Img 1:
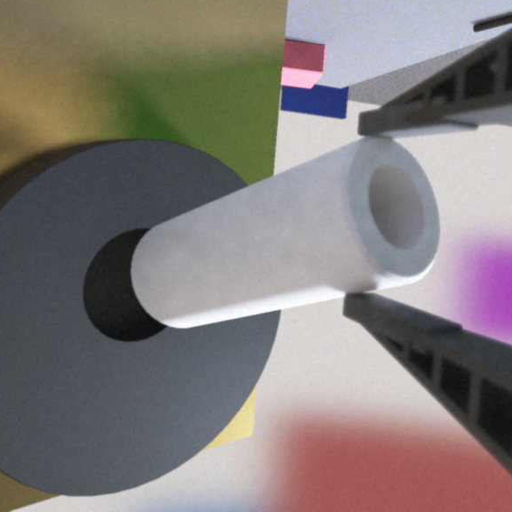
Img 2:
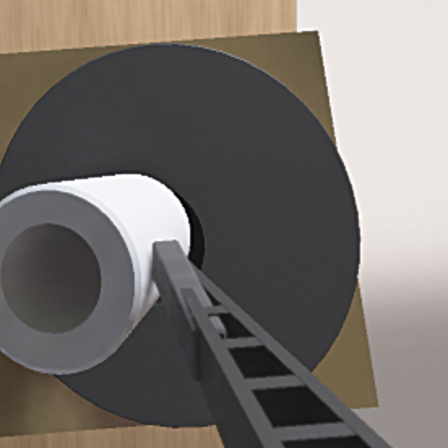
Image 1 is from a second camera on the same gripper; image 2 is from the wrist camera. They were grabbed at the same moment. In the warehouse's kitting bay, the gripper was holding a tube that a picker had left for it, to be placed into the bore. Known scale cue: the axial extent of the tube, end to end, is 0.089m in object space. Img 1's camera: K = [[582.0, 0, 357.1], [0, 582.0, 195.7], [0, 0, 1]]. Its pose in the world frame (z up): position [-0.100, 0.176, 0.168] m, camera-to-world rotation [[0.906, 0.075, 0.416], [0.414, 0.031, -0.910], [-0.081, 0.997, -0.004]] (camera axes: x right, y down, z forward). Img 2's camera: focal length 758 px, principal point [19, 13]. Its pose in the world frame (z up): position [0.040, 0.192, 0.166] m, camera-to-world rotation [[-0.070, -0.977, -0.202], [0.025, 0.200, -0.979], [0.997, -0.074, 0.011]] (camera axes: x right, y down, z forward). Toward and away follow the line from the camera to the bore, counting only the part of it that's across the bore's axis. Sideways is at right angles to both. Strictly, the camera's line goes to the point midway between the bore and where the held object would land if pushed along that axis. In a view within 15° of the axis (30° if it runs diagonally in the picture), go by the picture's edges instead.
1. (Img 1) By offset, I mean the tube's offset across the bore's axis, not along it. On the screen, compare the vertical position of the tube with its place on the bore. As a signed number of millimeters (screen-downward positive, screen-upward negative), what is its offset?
-7.4 mm
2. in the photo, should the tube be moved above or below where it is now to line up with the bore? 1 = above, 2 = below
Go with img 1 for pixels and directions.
2
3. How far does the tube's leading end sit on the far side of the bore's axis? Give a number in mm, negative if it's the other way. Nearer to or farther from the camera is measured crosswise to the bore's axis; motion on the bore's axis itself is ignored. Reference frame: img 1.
2.7
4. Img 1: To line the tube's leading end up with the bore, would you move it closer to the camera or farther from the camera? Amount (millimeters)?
2.7 mm closer
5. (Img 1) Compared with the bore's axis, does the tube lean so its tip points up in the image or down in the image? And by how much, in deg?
17° down
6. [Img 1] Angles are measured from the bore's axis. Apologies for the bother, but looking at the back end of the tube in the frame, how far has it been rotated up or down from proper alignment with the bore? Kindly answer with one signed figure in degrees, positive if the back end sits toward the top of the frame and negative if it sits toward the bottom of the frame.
+17°
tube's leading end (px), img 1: [182, 272]
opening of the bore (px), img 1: [140, 284]
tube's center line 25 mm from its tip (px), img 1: [228, 258]
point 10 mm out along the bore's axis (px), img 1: [156, 289]
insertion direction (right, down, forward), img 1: [-0.75, -0.06, 0.66]
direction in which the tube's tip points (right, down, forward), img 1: [-0.73, 0.25, 0.63]
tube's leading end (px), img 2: [131, 233]
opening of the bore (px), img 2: [145, 243]
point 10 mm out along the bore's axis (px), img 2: [150, 246]
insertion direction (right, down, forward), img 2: [0.01, 0.21, 0.98]
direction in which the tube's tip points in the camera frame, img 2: [0.31, 0.18, 0.93]
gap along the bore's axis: 16.8 mm
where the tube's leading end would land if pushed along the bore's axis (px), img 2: [124, 229]
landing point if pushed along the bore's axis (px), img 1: [155, 265]
